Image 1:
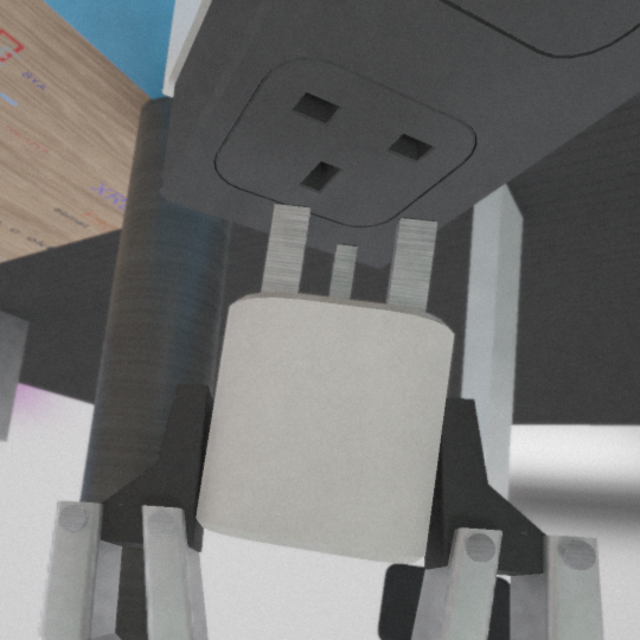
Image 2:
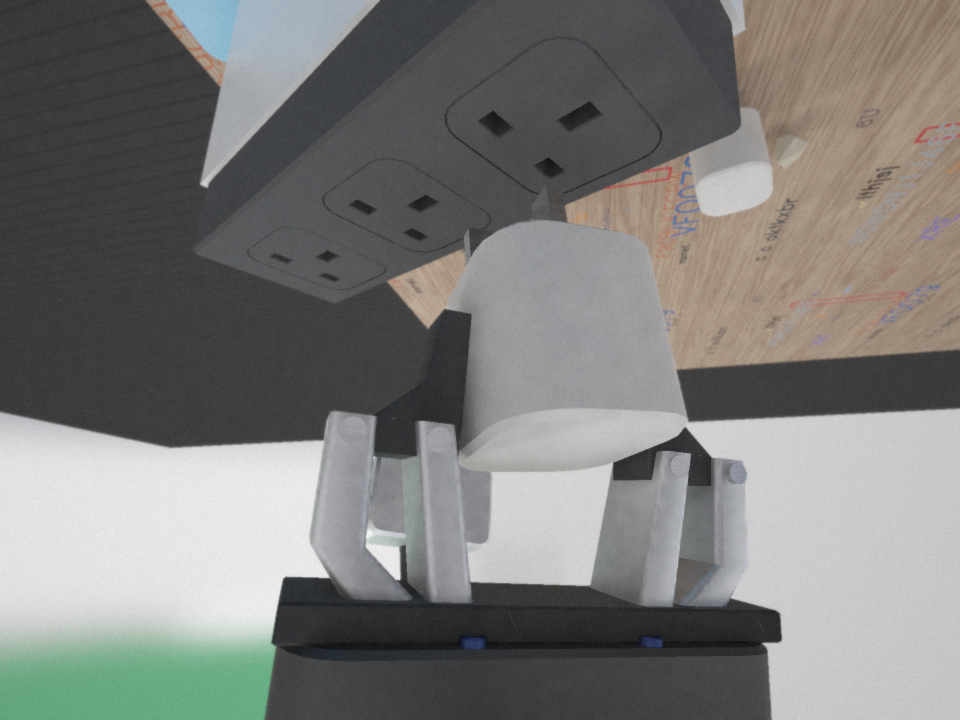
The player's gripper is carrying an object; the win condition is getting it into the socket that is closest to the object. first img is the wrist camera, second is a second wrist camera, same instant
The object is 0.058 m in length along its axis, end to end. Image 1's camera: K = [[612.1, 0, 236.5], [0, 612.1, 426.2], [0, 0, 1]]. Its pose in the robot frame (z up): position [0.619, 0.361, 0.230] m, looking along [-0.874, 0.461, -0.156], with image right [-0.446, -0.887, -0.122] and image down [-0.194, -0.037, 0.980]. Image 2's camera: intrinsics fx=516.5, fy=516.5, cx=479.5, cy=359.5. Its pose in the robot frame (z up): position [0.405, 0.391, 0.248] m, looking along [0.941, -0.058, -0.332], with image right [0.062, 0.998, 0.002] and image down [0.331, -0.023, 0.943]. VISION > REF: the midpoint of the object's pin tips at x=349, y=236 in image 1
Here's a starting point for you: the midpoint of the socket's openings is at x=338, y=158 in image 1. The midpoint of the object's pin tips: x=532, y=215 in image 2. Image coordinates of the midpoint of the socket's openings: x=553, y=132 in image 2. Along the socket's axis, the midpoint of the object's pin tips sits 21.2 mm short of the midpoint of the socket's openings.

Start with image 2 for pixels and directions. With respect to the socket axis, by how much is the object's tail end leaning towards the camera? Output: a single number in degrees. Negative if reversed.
6.5
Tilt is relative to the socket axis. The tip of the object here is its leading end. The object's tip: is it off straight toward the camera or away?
Away, by 6.5°.
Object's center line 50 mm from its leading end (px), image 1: x=311, y=493
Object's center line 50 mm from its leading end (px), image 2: x=558, y=411
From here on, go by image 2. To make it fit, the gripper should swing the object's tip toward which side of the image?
Right
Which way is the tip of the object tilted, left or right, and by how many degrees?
Left, 7.8 degrees
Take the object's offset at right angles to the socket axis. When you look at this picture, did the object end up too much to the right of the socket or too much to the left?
left
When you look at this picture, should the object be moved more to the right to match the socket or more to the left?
right
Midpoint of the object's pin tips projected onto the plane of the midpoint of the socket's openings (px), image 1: x=354, y=141
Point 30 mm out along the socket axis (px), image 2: x=551, y=240
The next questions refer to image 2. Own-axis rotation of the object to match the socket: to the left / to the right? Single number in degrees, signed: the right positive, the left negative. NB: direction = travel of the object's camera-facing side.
27.3
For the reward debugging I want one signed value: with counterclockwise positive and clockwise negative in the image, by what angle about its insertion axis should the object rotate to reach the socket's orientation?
-27.3°
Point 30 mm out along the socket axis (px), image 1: x=331, y=289
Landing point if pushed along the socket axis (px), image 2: x=535, y=142
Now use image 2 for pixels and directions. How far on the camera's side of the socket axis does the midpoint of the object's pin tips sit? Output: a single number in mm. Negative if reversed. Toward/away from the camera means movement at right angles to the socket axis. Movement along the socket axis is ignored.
-3.6
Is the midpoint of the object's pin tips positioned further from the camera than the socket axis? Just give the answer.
Yes
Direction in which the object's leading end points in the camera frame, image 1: [0.15, -0.99, 0.07]
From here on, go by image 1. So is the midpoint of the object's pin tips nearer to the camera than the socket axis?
Yes
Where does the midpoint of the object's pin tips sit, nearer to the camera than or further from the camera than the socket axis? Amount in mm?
Nearer, 5.0 mm
